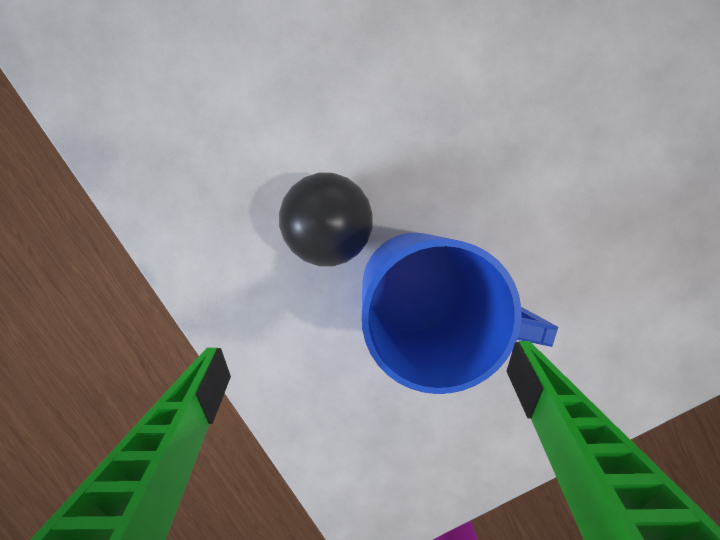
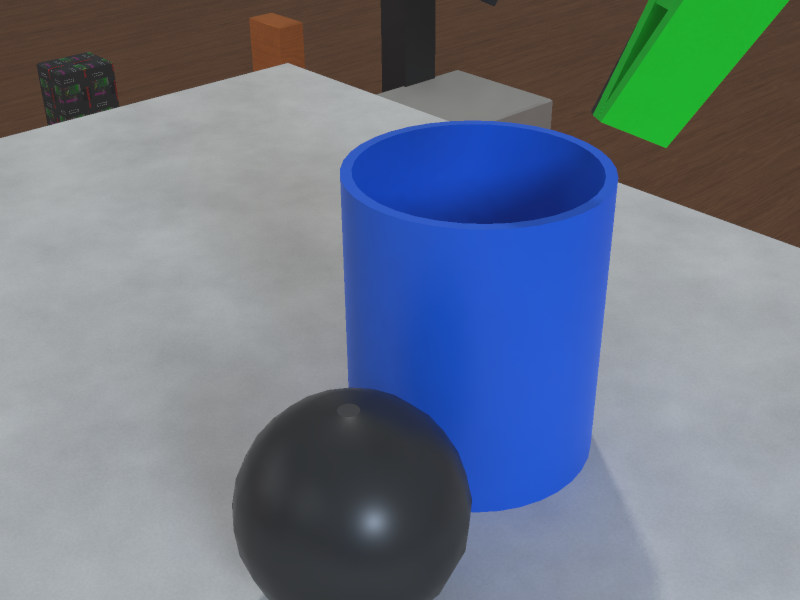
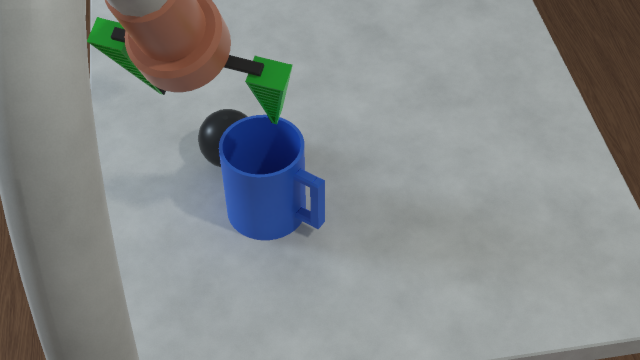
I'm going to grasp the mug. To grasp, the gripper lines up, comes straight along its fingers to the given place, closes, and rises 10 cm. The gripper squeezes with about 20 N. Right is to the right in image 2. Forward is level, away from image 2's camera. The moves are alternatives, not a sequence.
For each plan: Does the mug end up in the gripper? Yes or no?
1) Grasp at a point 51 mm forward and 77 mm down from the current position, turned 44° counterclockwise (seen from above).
Yes
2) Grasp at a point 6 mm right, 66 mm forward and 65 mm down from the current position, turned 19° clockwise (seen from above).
No
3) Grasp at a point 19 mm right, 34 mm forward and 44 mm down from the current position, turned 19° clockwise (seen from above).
No
